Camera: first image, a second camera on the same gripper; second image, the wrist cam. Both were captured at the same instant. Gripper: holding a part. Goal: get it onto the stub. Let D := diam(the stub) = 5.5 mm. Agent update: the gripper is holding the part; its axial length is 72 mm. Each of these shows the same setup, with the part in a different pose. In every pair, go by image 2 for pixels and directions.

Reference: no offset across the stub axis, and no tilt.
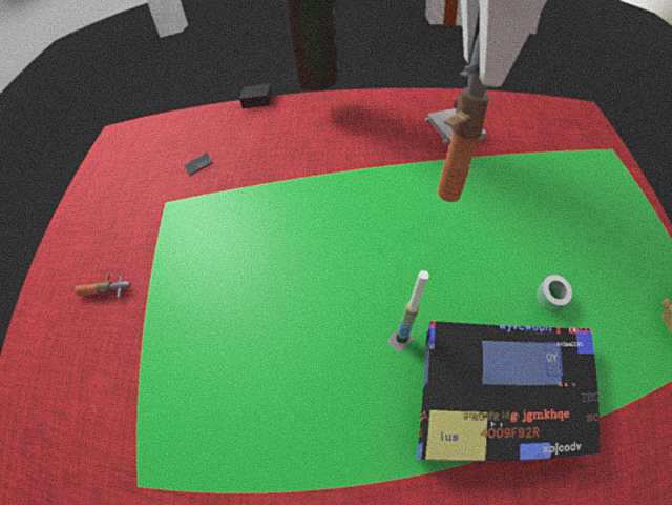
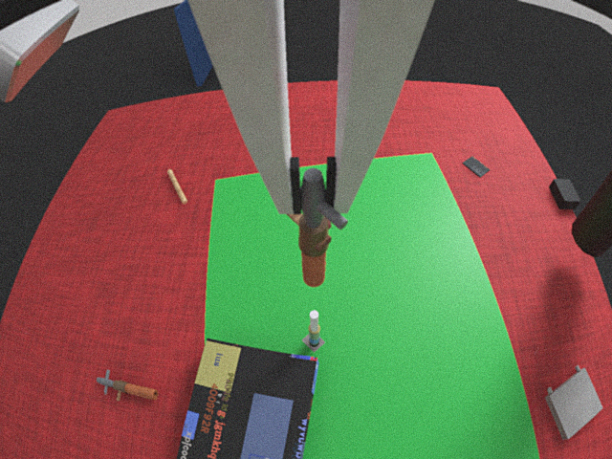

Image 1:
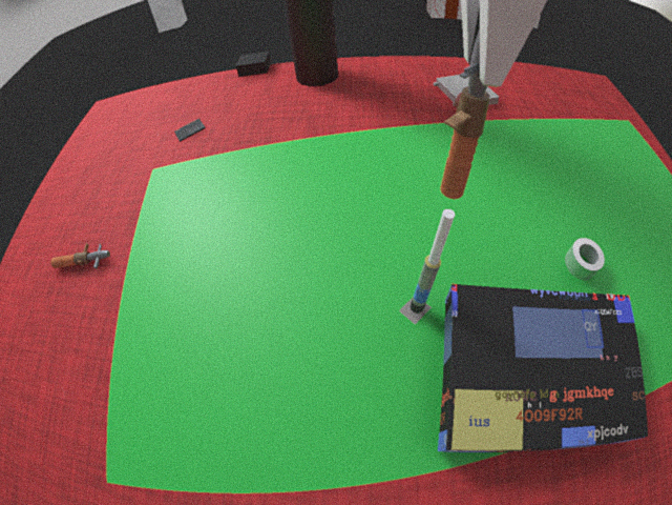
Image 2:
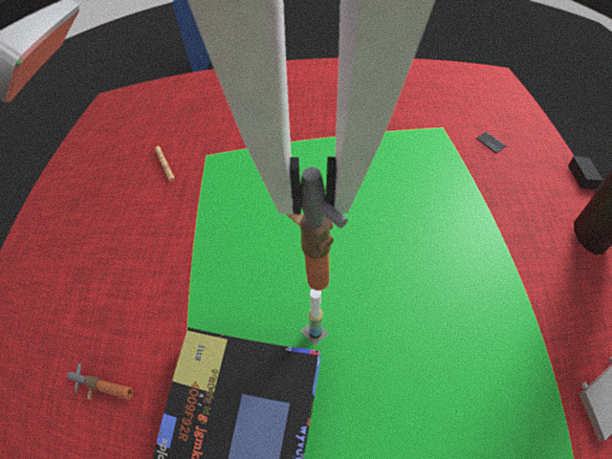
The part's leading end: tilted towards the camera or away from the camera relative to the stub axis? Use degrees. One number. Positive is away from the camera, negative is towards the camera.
-2
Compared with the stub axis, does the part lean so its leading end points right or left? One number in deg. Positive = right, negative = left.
2
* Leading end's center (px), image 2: (318,280)
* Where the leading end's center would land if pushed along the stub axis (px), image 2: (318,290)
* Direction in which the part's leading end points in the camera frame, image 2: [0.04, 0.55, 0.83]
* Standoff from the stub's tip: 13 mm
